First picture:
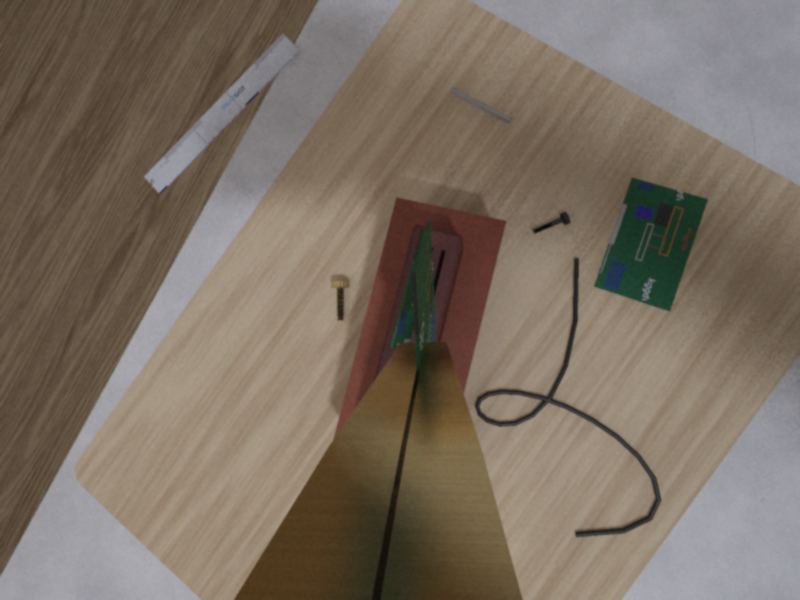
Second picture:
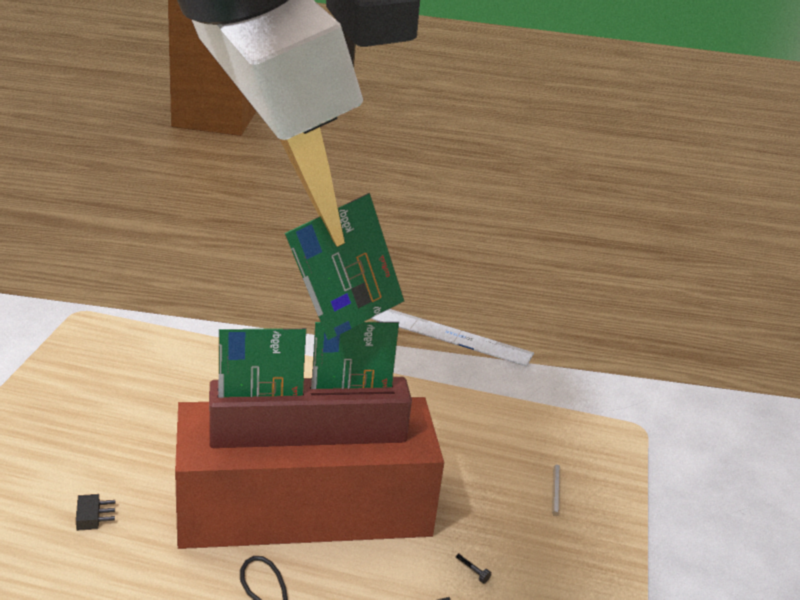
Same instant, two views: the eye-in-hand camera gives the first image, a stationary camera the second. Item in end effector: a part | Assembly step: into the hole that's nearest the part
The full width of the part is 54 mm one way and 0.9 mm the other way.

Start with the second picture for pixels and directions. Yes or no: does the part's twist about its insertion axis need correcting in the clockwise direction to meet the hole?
Yes
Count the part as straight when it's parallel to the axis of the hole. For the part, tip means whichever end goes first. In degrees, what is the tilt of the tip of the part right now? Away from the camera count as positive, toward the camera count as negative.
+11°
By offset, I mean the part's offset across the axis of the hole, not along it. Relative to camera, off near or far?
Near
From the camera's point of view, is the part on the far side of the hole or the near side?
The near side
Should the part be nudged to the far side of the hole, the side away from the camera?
Yes
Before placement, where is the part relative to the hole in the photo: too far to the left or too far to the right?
It's too far to the right.
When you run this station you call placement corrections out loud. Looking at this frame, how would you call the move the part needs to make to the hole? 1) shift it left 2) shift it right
1
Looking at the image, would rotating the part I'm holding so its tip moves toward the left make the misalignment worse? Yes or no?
No
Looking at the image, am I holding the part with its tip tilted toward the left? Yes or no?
No
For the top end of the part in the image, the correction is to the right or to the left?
right
